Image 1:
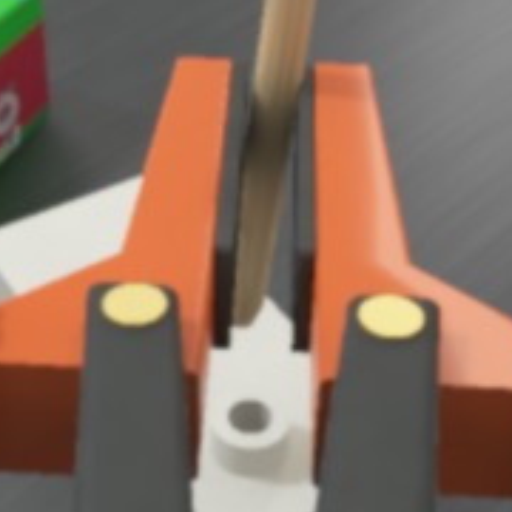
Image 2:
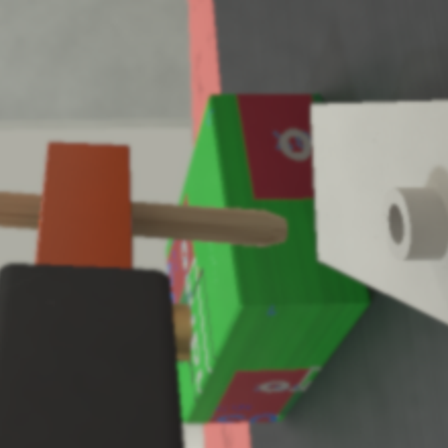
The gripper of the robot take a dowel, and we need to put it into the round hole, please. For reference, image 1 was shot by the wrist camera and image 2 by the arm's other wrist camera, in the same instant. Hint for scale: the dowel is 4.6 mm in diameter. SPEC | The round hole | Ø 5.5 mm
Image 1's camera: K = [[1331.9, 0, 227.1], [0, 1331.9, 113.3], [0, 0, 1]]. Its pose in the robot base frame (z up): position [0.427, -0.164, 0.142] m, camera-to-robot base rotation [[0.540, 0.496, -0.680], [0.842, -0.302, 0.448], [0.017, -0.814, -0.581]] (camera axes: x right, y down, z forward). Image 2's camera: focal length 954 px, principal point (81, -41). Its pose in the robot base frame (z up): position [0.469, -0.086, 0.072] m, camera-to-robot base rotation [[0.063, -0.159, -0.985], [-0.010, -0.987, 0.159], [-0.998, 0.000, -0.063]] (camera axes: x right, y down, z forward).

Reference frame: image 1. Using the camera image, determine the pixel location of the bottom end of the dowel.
(240, 319)
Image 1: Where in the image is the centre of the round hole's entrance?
(250, 416)
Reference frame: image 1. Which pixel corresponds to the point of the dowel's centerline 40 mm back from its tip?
(288, 13)
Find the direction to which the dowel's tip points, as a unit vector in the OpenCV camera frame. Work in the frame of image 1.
[-0.11, 0.82, 0.56]
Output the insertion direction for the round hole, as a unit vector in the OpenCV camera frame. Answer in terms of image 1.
[-0.02, 0.81, 0.58]
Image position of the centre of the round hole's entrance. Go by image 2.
(396, 224)
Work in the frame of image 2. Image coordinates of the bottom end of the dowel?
(283, 229)
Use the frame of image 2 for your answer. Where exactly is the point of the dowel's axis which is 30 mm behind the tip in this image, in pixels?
(64, 213)
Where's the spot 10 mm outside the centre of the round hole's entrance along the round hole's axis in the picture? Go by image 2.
(323, 225)
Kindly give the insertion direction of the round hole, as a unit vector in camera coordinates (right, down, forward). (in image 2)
[1.00, 0.00, 0.06]
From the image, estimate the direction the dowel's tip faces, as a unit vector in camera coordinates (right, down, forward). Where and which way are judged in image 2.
[0.99, 0.09, 0.08]
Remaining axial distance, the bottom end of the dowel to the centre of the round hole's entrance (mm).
15.0 mm
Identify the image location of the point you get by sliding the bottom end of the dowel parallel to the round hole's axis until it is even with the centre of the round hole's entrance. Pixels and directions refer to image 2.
(391, 228)
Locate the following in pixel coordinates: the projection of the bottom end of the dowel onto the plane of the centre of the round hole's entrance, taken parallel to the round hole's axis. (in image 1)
(238, 410)
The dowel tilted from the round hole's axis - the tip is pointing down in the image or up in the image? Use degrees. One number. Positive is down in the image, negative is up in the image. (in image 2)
5
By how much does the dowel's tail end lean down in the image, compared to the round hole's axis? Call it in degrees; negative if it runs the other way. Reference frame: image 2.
-5
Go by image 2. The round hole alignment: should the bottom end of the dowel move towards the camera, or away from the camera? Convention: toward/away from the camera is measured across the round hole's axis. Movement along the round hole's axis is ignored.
Towards
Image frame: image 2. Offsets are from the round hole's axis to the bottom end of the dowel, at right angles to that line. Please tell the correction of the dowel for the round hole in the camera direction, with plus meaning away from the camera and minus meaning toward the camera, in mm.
-1.6 mm
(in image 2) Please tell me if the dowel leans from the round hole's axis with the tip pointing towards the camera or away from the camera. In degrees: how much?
Away, 2°
